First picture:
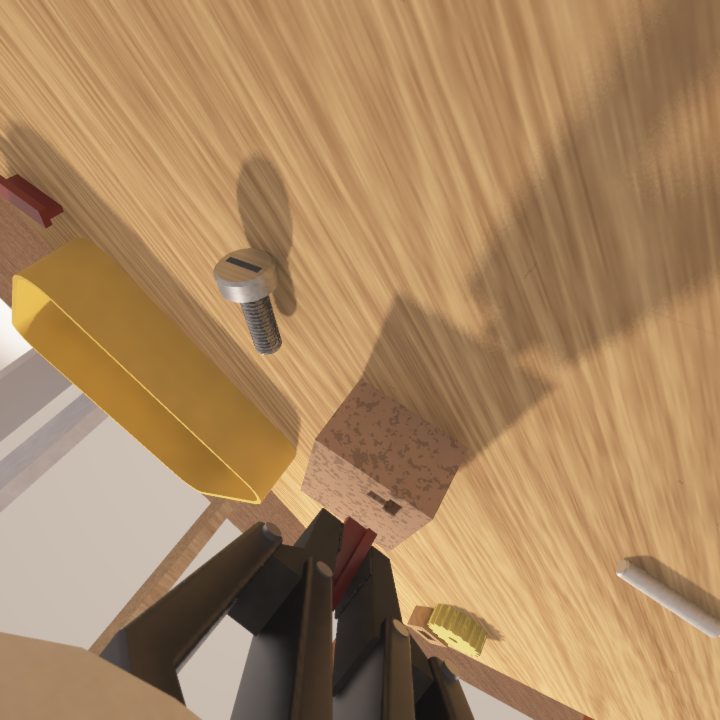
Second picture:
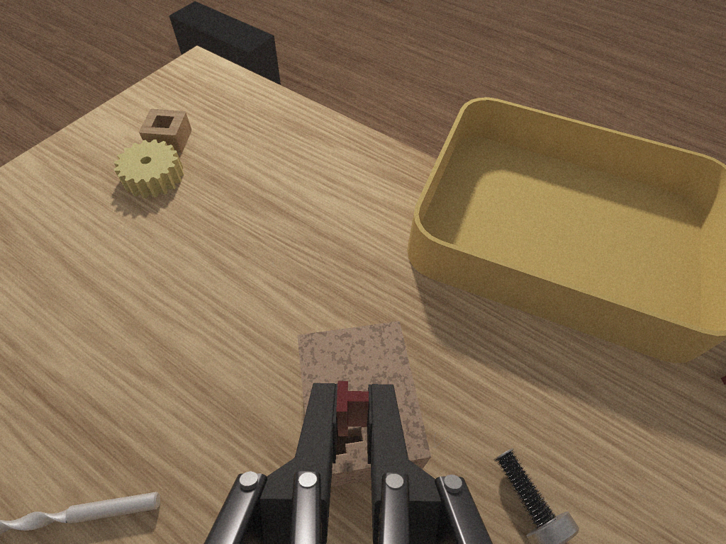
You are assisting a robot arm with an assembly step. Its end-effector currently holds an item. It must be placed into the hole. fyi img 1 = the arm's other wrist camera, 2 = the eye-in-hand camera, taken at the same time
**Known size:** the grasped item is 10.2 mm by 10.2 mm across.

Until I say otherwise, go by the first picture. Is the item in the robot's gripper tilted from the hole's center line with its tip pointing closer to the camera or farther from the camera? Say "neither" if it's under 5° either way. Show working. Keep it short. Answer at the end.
If it were straight, the item would be seen about 74° from end-on
It's seen about 77° from end-on
Its rear end leans 77 - 74 = 3° farther from the camera, so its tip points closer to the camera
Answer: neither
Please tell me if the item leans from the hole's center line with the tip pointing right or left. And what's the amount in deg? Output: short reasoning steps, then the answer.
Tip at (360,525)
10 mm back along its center line: (344,553)
If it were straight, that would be at (344,552)
The difference has a component of 0.1 px left
At about 3.17 px/mm, that's 0.1 / 3.17 = 0.0 mm
Its rear end leans asin(0.0 / 10) = 0° that way
Answer: 0°
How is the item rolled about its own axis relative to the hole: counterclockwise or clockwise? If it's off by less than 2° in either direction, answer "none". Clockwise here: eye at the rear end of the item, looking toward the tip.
clockwise
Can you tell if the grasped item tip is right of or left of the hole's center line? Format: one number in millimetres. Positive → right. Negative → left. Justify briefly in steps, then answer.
Tip at (360,525), hole at (383,502)
Gap along the axis ≈ 10.3 mm
Pushed straight in, it lands at (375,500)
Its miss has a component of 7.9 px left
Scale that way ≈ 2.97 px/mm
Offset = 7.9 / 2.97 = 2.7 mm
Answer: -2.7
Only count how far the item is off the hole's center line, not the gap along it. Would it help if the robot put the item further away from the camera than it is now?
No
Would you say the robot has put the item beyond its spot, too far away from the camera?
Yes
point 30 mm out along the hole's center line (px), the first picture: (335,585)
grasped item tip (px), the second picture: (352,422)
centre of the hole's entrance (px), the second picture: (346,436)
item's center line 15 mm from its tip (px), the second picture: (352,407)
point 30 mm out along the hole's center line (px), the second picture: (346,414)
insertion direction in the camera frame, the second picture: [-0.03, 0.55, 0.84]
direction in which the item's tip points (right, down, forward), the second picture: [-0.02, 0.59, 0.81]
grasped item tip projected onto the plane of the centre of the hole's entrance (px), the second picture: (352,429)
